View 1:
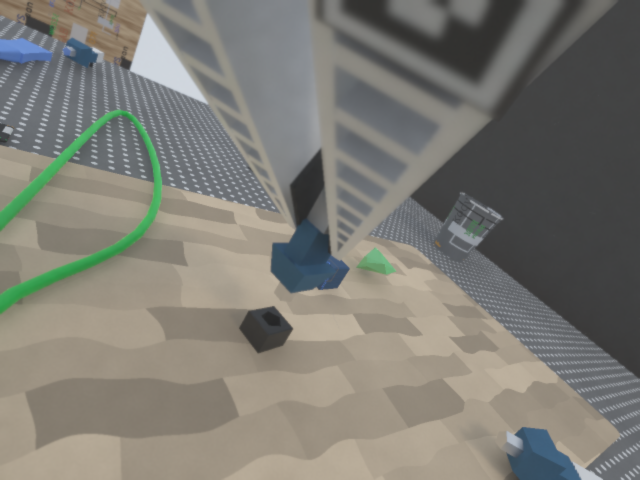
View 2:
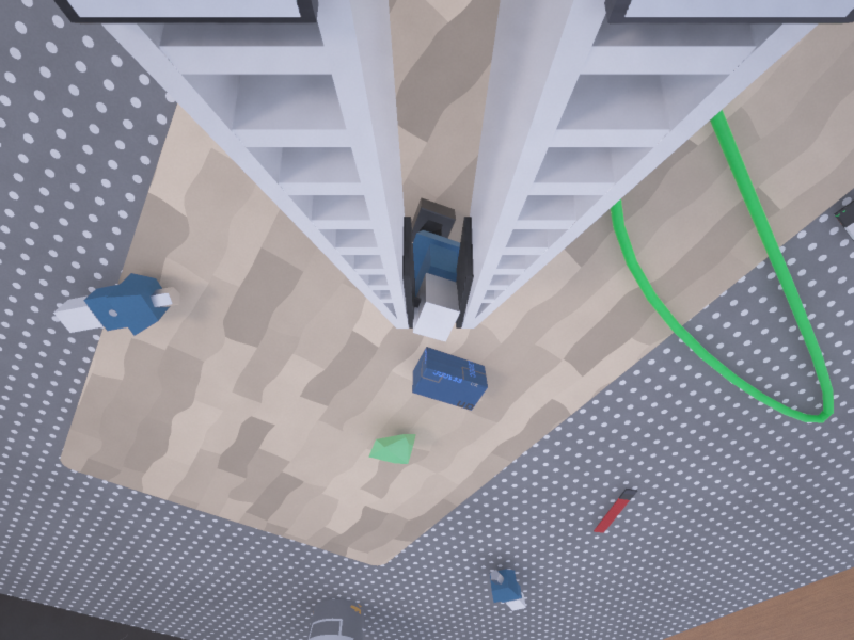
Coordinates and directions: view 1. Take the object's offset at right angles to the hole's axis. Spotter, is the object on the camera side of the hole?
Yes
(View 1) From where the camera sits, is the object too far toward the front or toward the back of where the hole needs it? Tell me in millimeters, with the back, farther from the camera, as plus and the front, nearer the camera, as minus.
-1 mm
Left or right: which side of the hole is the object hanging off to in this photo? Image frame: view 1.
left
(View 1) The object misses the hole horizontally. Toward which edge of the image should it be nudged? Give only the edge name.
right
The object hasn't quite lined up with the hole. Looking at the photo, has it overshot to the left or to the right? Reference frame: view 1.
It has overshot to the left.
